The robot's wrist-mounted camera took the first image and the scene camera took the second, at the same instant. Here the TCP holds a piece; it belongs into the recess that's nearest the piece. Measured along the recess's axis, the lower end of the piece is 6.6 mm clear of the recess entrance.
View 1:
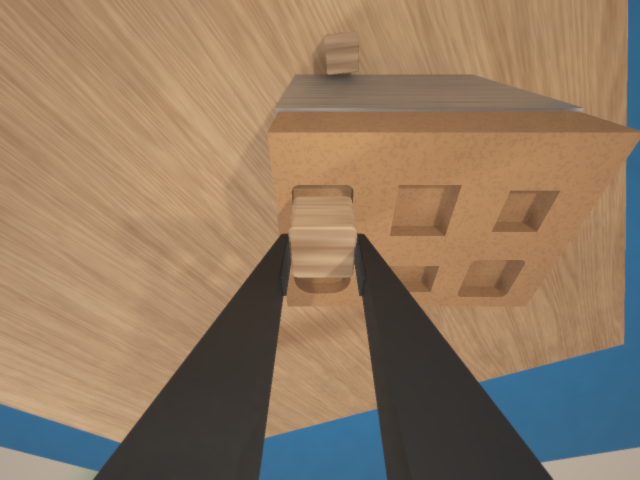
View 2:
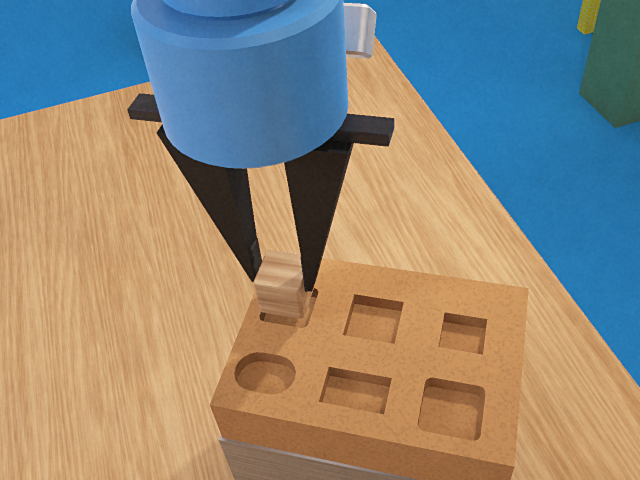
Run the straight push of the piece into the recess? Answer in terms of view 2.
Yes. It's lined up and straight, so guide it straight in.
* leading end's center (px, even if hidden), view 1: (322, 220)
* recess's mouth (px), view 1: (322, 212)
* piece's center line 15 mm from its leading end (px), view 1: (322, 240)
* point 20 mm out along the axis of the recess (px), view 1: (322, 237)
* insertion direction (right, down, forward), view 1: [0.00, -0.61, 0.79]
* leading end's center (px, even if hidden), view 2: (287, 297)
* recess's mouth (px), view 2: (289, 304)
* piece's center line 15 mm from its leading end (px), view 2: (284, 280)
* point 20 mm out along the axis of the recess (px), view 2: (285, 281)
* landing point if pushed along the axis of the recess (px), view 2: (289, 305)
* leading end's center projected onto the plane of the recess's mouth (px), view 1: (322, 213)
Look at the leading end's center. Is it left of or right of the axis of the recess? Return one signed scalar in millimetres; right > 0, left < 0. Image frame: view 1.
+0.1
